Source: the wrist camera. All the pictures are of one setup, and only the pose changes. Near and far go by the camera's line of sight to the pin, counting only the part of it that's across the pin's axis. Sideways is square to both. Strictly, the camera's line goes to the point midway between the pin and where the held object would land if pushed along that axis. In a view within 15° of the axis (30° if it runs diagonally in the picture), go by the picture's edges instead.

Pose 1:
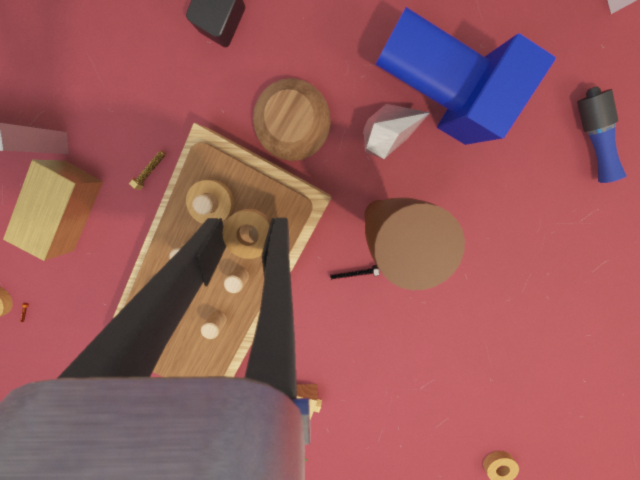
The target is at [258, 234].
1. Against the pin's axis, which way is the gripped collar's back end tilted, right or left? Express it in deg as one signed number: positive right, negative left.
+1
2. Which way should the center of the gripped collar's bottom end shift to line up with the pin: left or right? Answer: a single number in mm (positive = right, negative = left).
+4.7
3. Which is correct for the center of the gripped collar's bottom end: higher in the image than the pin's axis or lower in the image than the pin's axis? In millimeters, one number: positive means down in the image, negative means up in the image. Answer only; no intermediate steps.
-2.2
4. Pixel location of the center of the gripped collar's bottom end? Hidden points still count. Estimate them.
[250, 232]

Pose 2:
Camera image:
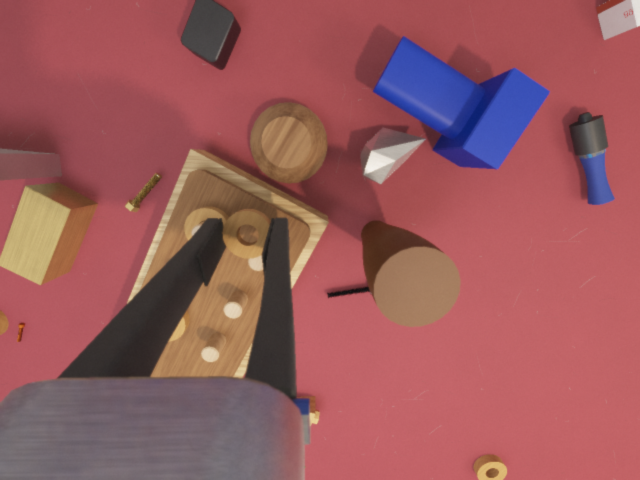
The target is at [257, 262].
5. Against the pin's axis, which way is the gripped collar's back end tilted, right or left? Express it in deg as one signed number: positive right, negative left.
0
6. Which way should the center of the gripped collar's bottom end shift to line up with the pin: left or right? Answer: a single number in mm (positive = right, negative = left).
+3.6
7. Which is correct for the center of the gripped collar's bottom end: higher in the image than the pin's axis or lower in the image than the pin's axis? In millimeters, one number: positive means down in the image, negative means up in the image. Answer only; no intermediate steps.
-21.8
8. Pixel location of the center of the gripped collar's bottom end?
[250, 232]

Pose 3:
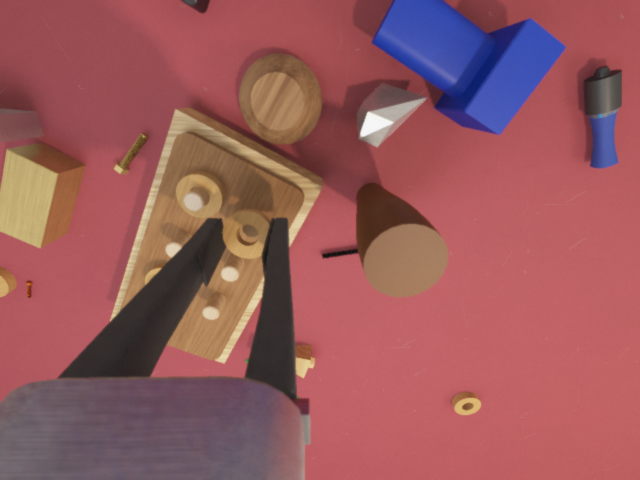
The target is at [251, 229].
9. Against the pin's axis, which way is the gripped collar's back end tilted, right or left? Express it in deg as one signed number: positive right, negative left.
-5
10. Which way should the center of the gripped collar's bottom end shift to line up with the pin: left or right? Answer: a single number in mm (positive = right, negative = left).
-0.1
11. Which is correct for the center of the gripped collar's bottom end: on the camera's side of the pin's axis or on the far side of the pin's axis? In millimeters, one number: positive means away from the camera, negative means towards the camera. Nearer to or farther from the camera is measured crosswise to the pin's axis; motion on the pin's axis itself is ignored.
-1.7
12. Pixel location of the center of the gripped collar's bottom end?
[250, 232]

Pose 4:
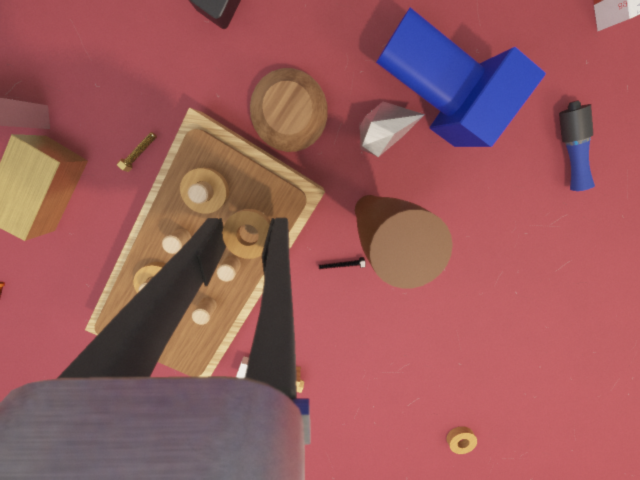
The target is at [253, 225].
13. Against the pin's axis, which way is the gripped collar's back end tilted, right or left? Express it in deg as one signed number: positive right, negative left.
-2
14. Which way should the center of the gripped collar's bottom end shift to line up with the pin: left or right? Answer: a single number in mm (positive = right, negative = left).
+0.9
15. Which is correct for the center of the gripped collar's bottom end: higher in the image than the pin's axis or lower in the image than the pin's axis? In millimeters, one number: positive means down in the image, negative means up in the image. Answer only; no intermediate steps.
+2.5
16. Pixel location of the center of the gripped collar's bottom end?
[250, 232]

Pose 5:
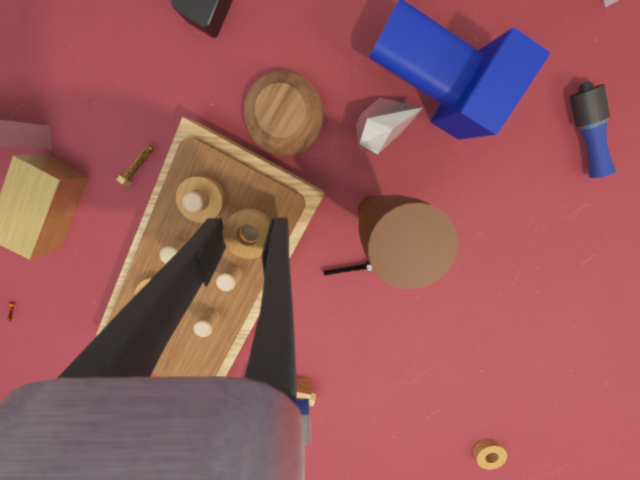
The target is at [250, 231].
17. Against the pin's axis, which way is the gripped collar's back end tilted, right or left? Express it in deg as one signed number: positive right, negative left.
0
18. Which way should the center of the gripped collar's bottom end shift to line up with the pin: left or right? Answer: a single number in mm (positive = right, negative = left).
0.0
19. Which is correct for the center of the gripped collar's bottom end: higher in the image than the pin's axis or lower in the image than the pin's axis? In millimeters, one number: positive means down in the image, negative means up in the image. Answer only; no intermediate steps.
0.0
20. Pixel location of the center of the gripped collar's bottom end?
[250, 232]

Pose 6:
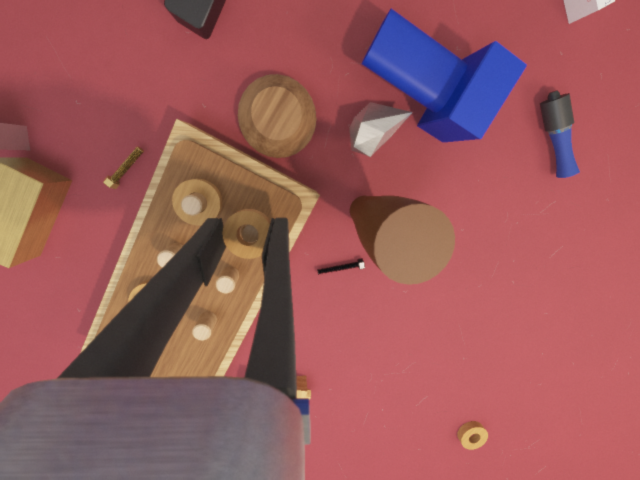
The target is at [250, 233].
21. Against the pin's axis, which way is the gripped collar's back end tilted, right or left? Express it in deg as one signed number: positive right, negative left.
-5
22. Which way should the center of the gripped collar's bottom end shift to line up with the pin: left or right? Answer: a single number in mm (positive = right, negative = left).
+0.8
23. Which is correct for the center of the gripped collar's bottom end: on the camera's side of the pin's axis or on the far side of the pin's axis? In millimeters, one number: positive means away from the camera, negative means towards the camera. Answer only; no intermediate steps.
-1.5
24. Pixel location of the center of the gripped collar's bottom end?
[250, 232]

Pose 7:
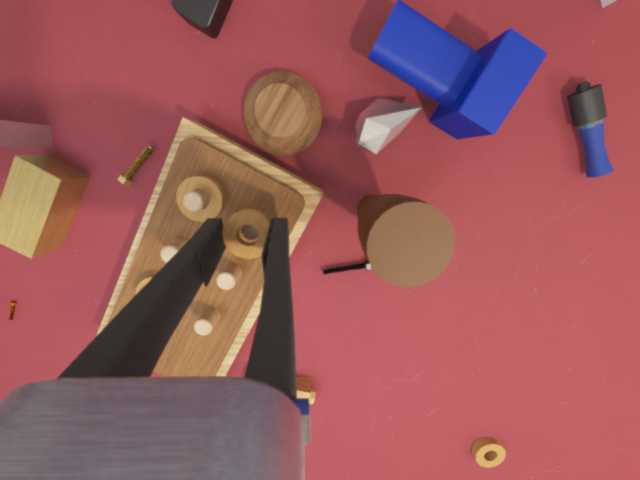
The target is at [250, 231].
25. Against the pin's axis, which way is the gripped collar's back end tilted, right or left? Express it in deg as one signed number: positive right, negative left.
+3
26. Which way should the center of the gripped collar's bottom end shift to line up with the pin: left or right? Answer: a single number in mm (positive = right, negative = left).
-0.1
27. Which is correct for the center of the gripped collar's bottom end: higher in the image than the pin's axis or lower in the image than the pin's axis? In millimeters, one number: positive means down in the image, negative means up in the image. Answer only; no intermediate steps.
+0.2
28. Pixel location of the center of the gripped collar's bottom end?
[249, 232]

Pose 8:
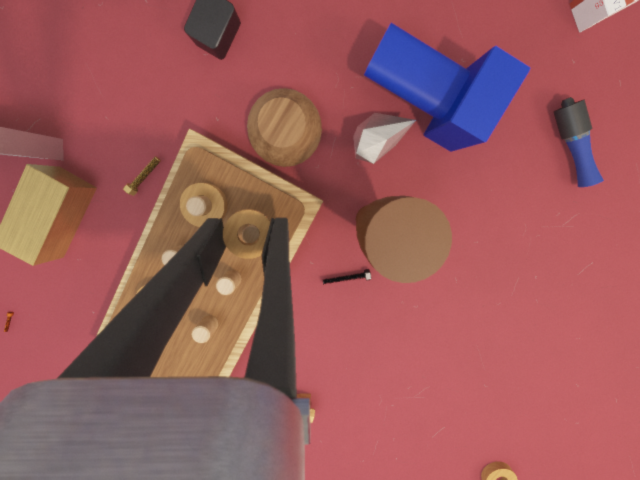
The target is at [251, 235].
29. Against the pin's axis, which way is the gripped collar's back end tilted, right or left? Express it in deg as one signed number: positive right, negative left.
+12
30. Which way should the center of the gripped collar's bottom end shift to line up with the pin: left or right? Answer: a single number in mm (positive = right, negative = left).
+0.2
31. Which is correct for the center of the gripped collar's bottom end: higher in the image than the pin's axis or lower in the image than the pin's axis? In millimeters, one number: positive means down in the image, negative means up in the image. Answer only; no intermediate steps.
-2.6
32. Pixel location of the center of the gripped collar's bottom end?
[248, 232]
